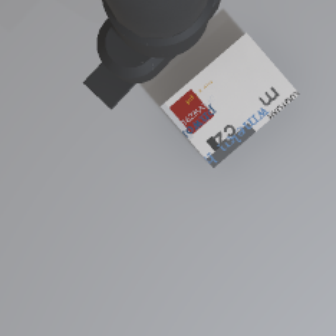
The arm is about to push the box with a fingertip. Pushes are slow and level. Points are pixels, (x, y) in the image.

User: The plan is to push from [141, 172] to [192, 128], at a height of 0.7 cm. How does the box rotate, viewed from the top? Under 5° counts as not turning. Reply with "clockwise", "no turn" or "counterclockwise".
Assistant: no turn
